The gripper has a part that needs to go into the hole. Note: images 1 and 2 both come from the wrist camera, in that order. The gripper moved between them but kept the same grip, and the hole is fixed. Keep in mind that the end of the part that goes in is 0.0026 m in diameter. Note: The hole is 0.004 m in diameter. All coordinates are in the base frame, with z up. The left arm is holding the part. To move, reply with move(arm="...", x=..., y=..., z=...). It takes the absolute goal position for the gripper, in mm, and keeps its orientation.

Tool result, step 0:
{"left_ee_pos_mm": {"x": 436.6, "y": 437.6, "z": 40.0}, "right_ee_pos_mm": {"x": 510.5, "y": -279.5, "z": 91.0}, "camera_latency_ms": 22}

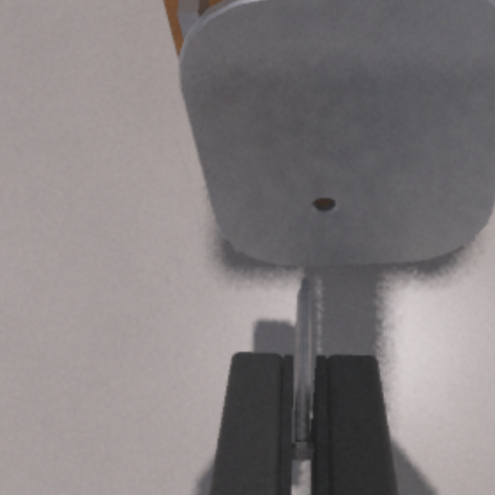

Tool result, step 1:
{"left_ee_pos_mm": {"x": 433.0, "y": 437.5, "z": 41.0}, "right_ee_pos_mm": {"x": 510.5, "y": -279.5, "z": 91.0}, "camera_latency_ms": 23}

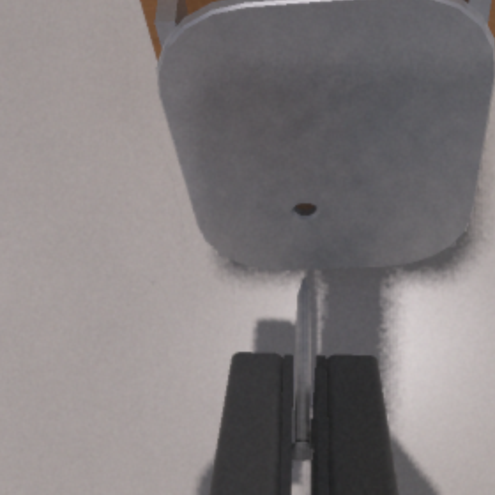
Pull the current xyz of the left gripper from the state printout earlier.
{"x": 433.0, "y": 437.5, "z": 41.0}
